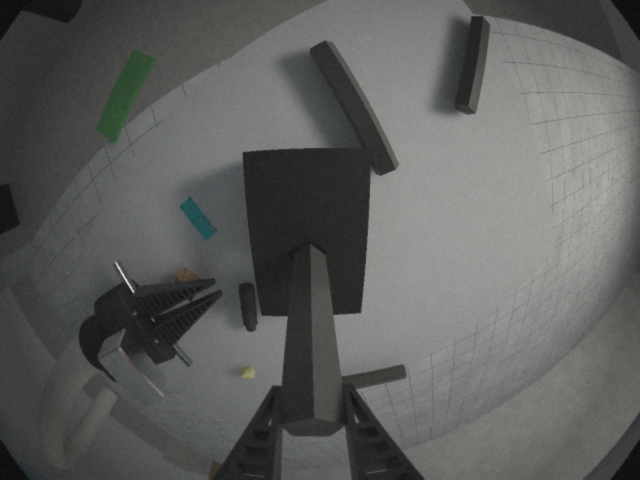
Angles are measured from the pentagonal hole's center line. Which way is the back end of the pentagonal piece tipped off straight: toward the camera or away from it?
The back end is tipped away from the camera.
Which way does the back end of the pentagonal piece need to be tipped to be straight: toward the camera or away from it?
The back end needs to be tipped toward the camera.
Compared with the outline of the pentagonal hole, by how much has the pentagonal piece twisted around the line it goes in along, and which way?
Clockwise, 4°.
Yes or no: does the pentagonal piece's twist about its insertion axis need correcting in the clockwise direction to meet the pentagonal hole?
No
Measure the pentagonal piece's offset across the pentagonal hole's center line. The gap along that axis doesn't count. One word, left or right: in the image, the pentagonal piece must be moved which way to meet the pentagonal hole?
left
